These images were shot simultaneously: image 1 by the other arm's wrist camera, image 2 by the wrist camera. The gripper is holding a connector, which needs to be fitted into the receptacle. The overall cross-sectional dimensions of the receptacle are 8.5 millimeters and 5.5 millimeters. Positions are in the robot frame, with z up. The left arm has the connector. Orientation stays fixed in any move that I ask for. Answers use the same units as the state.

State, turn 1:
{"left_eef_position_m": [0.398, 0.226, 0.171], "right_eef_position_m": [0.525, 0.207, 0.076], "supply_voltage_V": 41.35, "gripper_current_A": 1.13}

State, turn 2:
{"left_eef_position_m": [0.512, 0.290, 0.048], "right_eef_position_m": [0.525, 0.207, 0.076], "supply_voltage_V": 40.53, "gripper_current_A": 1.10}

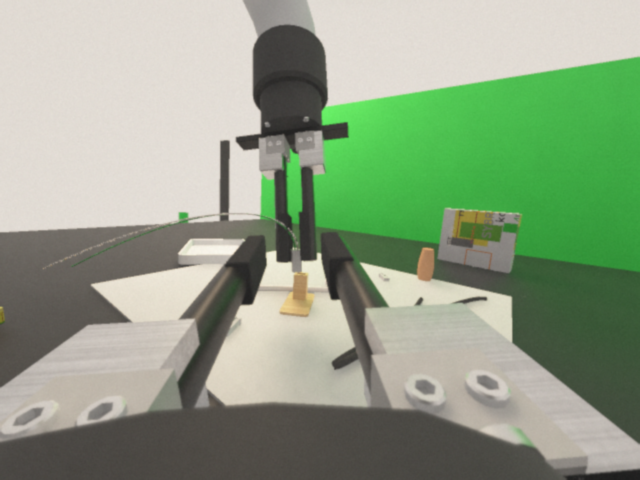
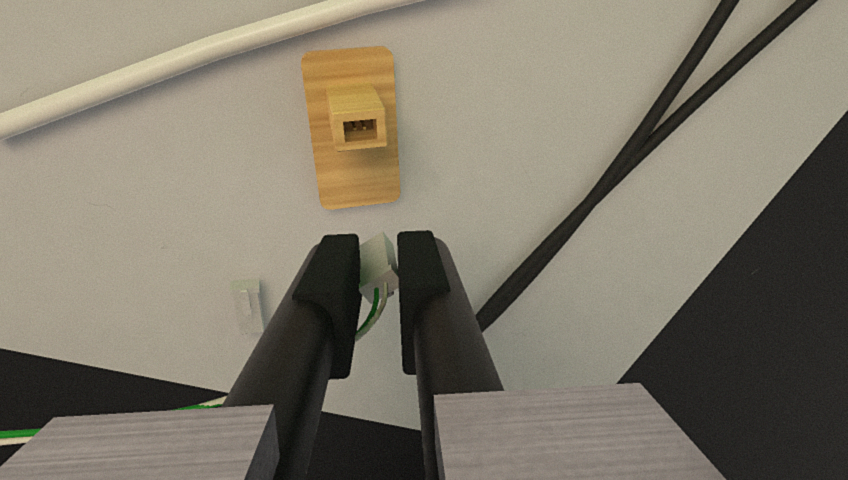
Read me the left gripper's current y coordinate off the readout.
0.290
